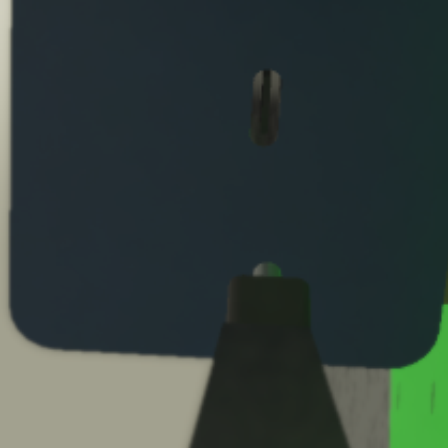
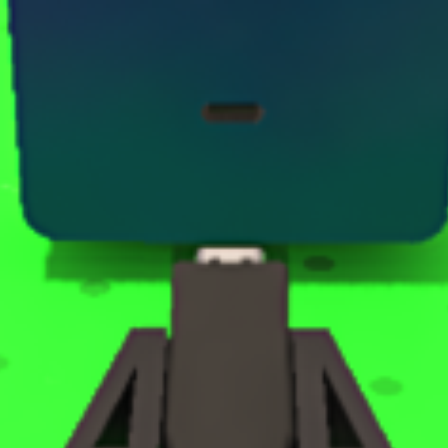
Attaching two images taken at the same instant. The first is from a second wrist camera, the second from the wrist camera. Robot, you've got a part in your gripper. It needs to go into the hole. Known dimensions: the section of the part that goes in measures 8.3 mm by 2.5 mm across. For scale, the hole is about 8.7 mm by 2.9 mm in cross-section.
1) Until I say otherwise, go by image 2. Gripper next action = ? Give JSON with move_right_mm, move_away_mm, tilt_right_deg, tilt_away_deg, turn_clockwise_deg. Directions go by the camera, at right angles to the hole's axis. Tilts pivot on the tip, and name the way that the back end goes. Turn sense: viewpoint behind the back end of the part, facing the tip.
{"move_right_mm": 0.0, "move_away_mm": 0.0, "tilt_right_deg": 0, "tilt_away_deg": 0, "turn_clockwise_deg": 0}
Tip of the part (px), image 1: (265, 301)
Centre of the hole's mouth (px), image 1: (265, 108)
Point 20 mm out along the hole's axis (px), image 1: (265, 196)
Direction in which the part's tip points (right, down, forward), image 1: [0.03, -0.56, 0.83]
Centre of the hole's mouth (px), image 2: (232, 112)
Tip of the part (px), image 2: (230, 255)
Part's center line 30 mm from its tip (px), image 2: (229, 393)
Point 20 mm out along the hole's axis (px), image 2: (231, 177)
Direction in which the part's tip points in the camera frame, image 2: [0.03, -0.56, 0.83]
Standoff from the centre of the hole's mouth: 40.6 mm
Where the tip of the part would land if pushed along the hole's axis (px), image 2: (232, 113)
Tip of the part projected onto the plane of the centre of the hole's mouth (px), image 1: (266, 108)
